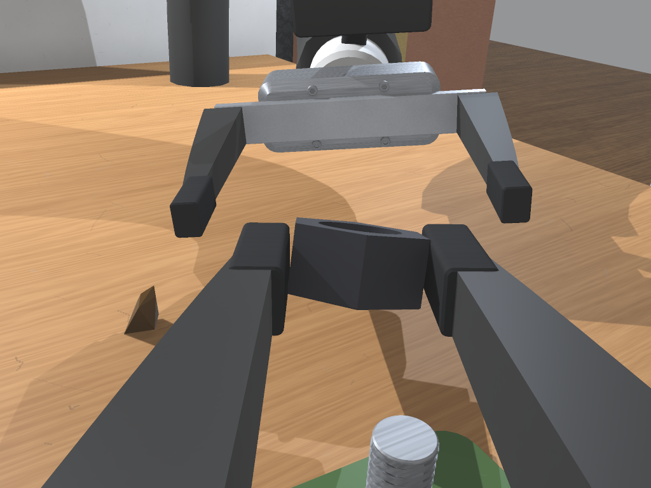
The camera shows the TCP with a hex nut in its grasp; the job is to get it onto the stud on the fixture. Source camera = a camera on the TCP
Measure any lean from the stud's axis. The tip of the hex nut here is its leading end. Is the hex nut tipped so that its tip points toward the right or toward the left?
Its tip points toward the left.
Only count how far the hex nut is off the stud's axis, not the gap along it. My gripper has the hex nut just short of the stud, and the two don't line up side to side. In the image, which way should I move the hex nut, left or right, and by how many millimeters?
Right, 14.8 mm
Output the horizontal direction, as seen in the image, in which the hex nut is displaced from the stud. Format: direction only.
left
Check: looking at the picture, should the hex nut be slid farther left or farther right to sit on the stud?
Farther right
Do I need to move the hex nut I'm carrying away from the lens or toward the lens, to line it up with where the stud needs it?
I need to move it away from the lens.
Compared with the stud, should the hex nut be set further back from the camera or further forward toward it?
Further back
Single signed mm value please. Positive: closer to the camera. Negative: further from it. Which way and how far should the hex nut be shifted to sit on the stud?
-3.6
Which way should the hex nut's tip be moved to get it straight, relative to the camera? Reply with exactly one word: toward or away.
away
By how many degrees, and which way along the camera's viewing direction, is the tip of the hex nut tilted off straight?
20° toward the camera
